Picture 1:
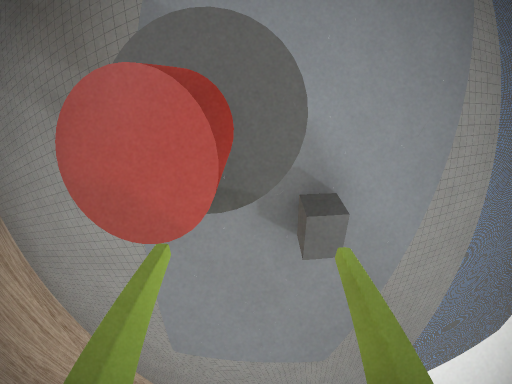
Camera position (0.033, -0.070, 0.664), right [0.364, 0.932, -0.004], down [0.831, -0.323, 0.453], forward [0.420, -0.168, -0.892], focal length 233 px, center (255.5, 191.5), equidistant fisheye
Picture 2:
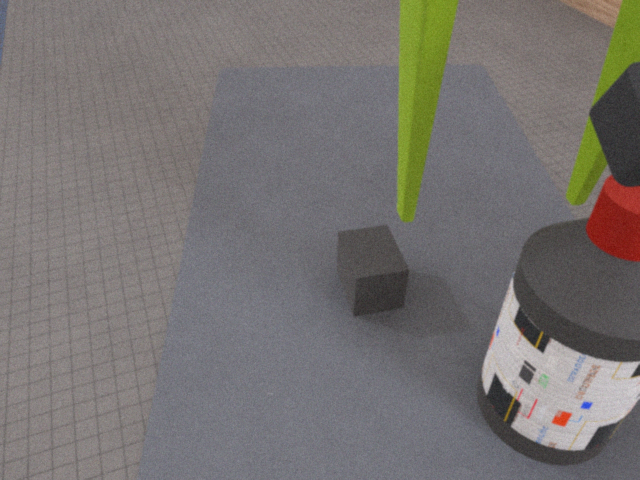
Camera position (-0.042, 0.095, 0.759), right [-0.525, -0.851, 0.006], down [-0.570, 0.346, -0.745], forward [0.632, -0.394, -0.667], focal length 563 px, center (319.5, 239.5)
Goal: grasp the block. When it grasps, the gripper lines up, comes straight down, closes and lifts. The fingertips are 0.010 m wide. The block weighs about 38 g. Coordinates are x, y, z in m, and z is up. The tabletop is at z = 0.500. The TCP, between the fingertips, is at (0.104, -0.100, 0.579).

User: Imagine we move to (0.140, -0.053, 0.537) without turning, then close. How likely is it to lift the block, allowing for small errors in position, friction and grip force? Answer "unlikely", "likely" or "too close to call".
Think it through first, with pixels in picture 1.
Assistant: Open fingertips: (274, 229) and (385, 227)
Their height above the table: 0.037 m
Way in: clear.
Between the pads: nothing. They close 0.004 m short of it.
Answer: unlikely

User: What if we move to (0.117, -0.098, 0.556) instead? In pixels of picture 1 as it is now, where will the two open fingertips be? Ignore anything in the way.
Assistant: (194, 239) and (332, 241)

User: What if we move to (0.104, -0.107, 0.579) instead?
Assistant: (159, 252) and (322, 257)

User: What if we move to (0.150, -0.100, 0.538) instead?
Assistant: (219, 257) and (331, 258)

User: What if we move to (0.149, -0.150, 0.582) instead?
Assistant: (149, 312) and (272, 322)

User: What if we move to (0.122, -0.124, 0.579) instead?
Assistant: (154, 279) and (299, 287)

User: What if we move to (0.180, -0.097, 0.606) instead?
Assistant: (232, 359) and (361, 350)

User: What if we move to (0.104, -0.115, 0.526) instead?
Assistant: (175, 207) and (294, 210)
